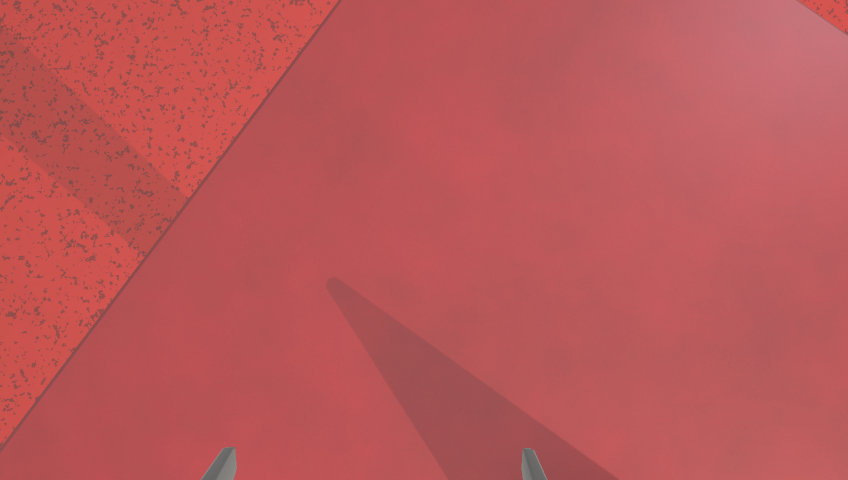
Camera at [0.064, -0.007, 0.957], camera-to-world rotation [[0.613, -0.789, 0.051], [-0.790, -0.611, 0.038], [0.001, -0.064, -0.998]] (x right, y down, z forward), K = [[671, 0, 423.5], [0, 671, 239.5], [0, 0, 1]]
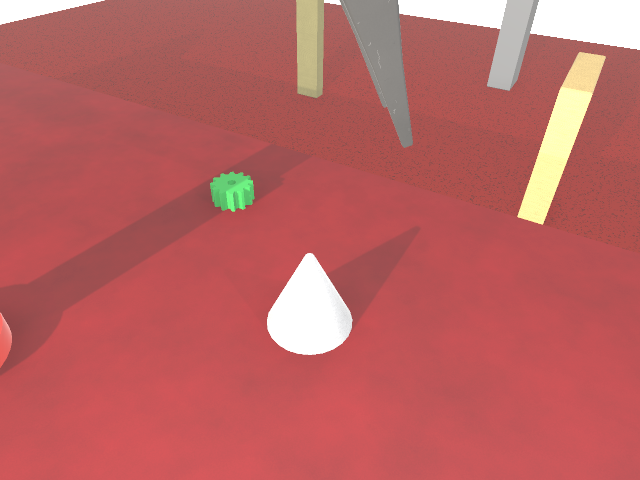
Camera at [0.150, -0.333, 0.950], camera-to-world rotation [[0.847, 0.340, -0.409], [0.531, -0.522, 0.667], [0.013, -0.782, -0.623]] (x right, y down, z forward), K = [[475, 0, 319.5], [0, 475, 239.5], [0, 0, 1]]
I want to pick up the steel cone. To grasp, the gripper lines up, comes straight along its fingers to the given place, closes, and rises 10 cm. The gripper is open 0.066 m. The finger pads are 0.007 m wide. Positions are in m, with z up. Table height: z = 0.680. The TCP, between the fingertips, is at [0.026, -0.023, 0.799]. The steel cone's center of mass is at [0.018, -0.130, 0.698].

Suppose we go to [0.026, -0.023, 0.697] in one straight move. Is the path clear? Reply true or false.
true
